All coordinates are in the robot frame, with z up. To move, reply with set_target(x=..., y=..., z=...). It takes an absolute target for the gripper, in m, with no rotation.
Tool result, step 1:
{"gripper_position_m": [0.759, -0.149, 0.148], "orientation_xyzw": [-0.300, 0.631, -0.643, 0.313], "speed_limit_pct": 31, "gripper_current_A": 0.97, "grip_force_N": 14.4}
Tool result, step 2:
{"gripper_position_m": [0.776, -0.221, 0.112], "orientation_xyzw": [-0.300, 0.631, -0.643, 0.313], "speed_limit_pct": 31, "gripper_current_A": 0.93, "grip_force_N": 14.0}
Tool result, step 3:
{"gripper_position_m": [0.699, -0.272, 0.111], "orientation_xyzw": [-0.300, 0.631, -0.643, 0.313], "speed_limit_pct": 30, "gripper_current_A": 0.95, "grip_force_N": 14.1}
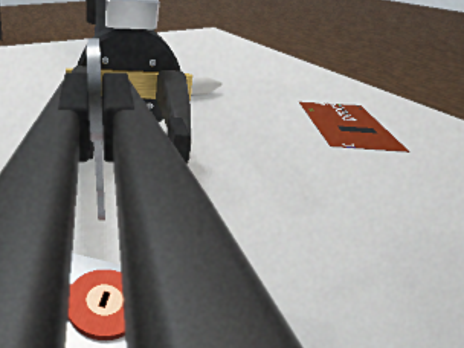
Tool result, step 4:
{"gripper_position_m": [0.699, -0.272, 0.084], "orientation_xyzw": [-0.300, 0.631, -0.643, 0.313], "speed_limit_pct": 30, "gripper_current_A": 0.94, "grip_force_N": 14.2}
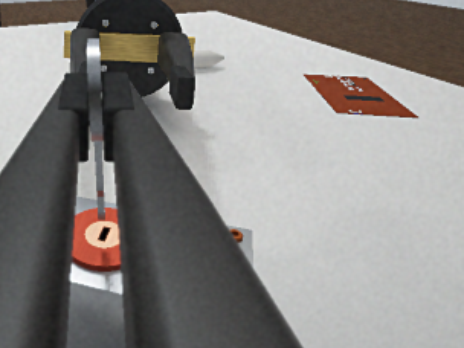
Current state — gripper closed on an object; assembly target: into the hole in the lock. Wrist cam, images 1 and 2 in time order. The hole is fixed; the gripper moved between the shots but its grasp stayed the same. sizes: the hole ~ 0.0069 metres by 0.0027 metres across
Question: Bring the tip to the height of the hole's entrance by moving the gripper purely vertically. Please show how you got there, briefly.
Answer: Now at [0.699, -0.272, 0.084]
Move by [0.000, 0.000, -0.008]
x: 0.699 + 0.000 = 0.699
y: -0.272 + 0.000 = -0.272
z: 0.084 - 0.008 = 0.076
Answer: set_target(x=0.699, y=-0.272, z=0.076)
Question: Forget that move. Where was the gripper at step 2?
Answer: [0.776, -0.221, 0.112]
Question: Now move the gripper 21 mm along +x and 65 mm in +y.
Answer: set_target(x=0.720, y=-0.207, z=0.084)
